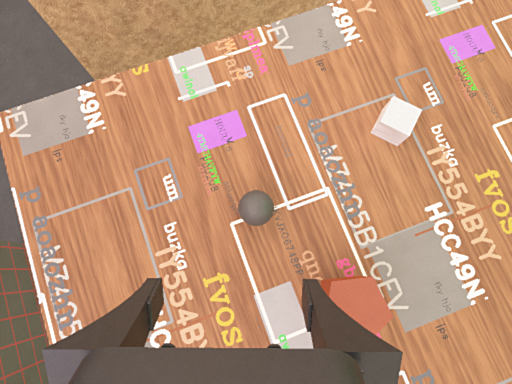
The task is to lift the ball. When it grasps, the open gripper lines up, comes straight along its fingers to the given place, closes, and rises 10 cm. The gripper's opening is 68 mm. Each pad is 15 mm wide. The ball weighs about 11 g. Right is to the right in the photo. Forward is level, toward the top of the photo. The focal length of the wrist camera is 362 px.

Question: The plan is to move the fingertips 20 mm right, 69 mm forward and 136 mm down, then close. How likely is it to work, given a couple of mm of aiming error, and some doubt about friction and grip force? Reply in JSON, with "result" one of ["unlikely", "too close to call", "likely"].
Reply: {"result": "too close to call"}
